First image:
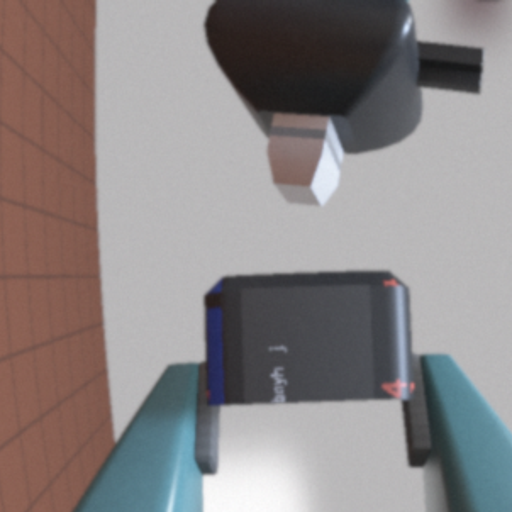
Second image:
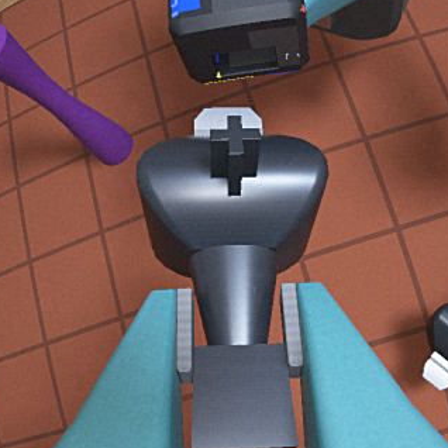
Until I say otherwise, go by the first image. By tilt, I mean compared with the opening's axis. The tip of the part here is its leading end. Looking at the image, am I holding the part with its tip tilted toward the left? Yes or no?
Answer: Yes
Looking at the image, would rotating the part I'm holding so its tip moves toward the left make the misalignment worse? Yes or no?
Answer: Yes
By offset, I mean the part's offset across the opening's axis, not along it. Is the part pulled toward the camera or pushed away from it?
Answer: pushed
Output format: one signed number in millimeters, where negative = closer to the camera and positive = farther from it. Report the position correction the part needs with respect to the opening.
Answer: -4.7
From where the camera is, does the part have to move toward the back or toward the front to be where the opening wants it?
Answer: front
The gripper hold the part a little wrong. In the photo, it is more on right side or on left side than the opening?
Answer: Right side
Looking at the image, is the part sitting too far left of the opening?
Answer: No
